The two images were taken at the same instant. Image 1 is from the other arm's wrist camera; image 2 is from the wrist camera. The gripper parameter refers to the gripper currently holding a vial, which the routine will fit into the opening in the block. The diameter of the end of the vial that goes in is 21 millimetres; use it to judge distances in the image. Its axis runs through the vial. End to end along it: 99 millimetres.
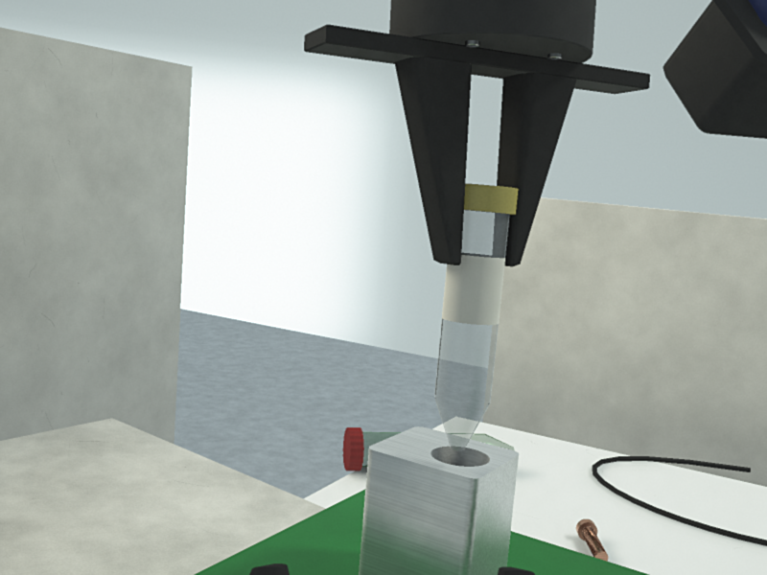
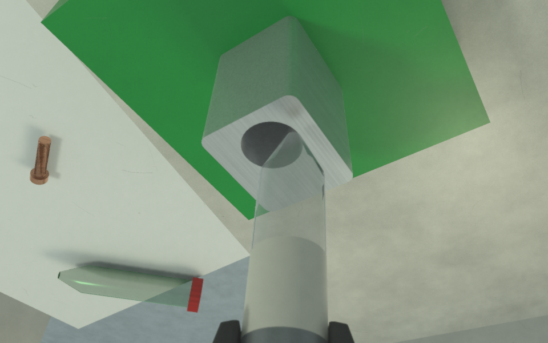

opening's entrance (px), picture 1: (460, 456)
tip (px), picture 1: (457, 448)
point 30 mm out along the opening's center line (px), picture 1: (467, 381)
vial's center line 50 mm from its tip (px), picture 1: (470, 317)
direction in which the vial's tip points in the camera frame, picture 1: [-0.09, 0.99, 0.09]
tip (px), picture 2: (293, 137)
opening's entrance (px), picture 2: (271, 146)
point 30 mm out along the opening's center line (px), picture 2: (268, 206)
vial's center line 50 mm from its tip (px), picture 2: (288, 262)
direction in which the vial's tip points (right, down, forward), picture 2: [0.05, -0.73, 0.68]
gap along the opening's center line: 7.1 mm
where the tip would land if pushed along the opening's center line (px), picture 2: (293, 124)
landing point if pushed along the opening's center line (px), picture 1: (455, 466)
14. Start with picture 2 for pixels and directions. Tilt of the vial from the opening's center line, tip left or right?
right
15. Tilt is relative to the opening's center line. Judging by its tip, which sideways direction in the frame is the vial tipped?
Right
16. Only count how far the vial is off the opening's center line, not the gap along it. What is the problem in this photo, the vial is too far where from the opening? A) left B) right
B
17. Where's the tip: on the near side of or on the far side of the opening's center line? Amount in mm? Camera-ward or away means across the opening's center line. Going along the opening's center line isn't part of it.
near side, 10.4 mm
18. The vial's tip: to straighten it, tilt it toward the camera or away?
Away, by 2°.
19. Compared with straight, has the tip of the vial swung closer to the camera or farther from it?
closer
